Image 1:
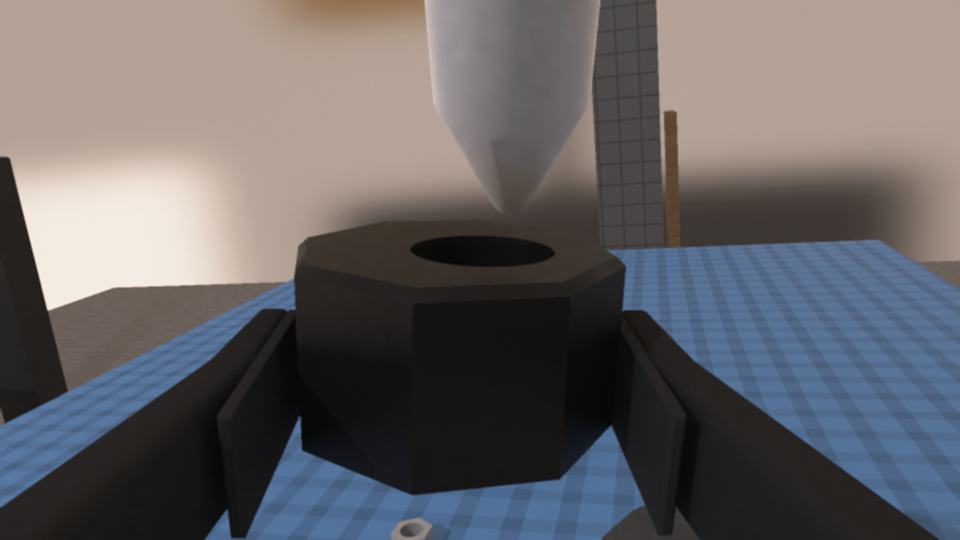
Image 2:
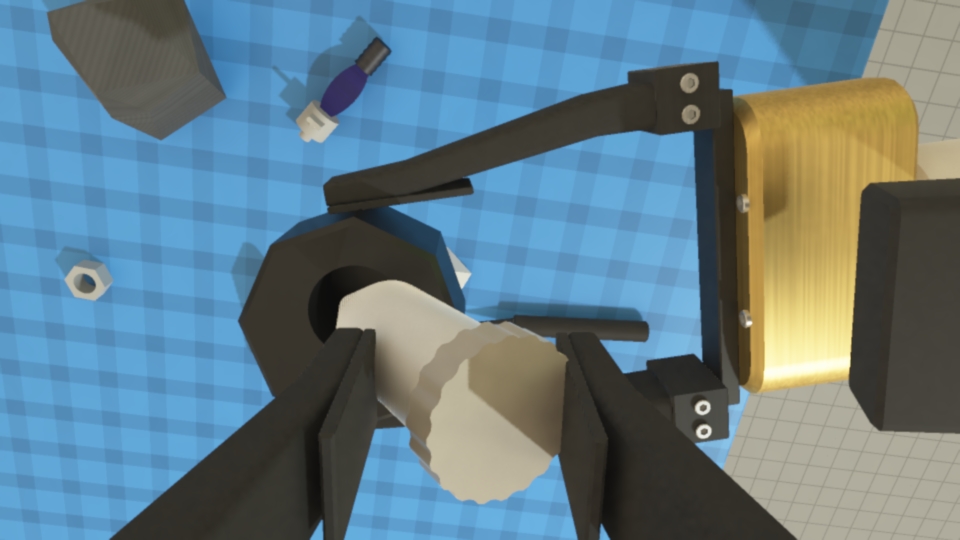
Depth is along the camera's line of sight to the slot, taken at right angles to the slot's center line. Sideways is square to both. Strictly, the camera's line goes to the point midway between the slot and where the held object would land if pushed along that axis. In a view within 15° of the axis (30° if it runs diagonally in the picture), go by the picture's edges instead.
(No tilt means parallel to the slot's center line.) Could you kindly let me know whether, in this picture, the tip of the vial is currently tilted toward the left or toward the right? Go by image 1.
The tip is tilted toward the right.

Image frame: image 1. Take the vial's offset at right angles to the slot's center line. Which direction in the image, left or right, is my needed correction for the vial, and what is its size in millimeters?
Left, 4.6 mm

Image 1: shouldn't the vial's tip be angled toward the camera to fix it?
yes

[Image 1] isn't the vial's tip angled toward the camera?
no

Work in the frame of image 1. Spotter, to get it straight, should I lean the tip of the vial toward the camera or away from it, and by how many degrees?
Toward the camera, 31.1°
